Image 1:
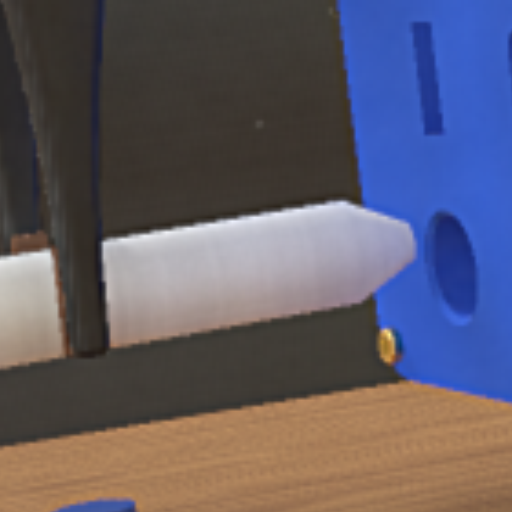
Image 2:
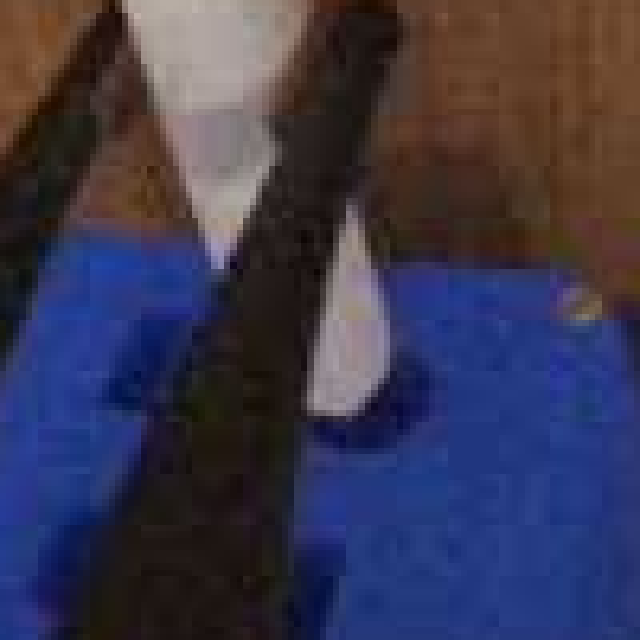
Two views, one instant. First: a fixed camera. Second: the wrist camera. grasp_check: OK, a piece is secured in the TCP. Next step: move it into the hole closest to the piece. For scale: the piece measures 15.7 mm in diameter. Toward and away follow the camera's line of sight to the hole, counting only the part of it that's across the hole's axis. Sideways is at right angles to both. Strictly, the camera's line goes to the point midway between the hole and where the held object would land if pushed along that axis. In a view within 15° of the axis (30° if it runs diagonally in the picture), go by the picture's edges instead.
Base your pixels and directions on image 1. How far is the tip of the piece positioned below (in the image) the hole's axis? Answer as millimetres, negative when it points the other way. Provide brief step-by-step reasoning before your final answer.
Leading end at [409, 242], hole at [450, 267]
Gap along the axis ≈ 6.3 mm
Pushed straight in, it lands at [446, 235]
Its miss has a component of 32.6 px toward the top of the picture
Scale that way ≈ 6.48 px/mm
Offset = 32.6 / 6.48 = 5.0 mm
Final answer: -5.0
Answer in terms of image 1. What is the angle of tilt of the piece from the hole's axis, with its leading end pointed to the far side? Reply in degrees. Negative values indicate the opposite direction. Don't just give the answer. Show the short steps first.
If it were straight, the piece would be seen about 66° from end-on
It's seen about 73° from end-on
Its tail end leans 73 - 66 = 7° to the far side, so its leading end points to the near side
Final answer: -7
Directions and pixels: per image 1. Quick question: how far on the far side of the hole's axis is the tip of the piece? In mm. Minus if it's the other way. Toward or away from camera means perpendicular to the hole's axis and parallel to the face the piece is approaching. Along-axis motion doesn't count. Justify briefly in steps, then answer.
Image 1: leading end at [409, 242], hole at [450, 267]
Image 2: leading end at [340, 395], hole at [366, 389]
Let g be the gap along the axis, d the offset away from image 1's camera, and s the offset downward in image 1
s ≈ -5.0 mm
In image 1 it looks 5.5 mm out along the axis: 0.91 g + 0.42 d = 5.5
In image 2 it looks -3.1 mm across the axis (right is positive): 0.84 d + 0.54 s = -3.1
Solving: g = 6.3 mm, d = -0.5 mm
Final answer: -0.5
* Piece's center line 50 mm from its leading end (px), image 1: [83, 298]
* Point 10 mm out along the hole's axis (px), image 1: [392, 278]
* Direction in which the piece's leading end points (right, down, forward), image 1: [0.89, -0.17, 0.42]
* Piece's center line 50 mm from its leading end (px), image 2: [239, 87]
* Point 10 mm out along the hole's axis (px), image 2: [340, 341]
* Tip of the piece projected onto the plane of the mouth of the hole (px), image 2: [357, 425]
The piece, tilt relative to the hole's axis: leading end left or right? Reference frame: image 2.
Left
